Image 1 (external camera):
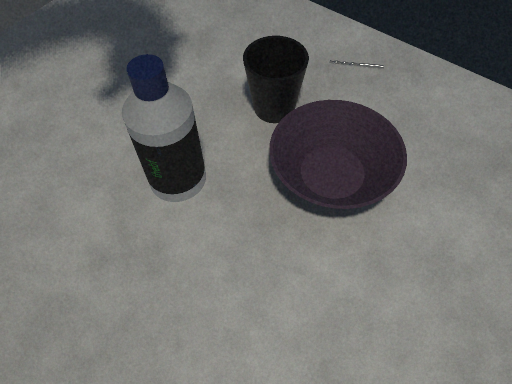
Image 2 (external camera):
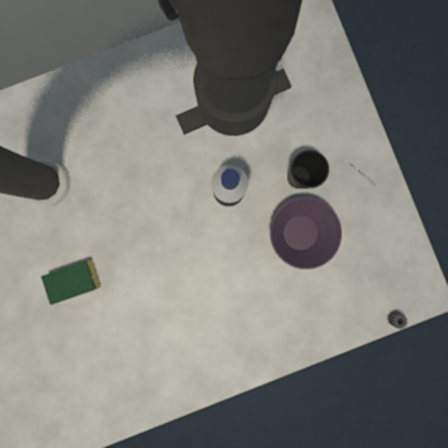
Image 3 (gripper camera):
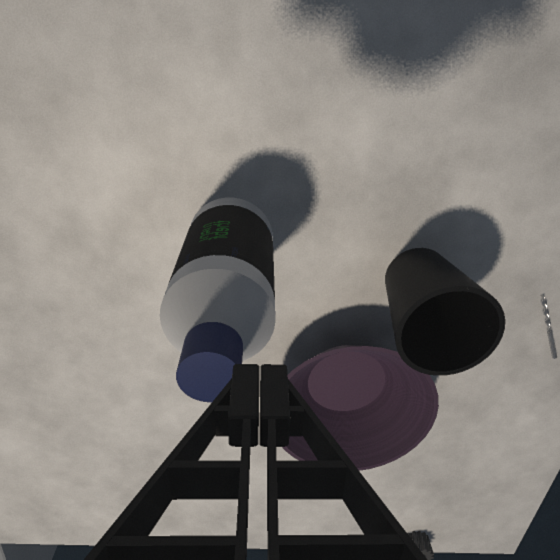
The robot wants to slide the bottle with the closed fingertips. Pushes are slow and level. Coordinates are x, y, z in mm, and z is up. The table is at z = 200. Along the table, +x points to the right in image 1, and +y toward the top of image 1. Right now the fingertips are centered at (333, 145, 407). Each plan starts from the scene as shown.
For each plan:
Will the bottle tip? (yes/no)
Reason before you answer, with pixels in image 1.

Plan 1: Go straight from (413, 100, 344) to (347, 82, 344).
Center of mass: (166, 140)
Path: (214, 71) to (126, 89)
The push is 144 mm up, and the edge of the base is 30 mm past the center of mass.
Tipping takes table friction over about 0.2, and most tables have more.
Answer: yes

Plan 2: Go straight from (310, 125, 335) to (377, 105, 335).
Center of mass: (166, 140)
Path: (92, 60) to (171, 75)
The push is 135 mm up, and the edge of the base is 30 mm past the center of mass.
Tipping takes table friction over about 0.2, and most tables have more.
Answer: yes
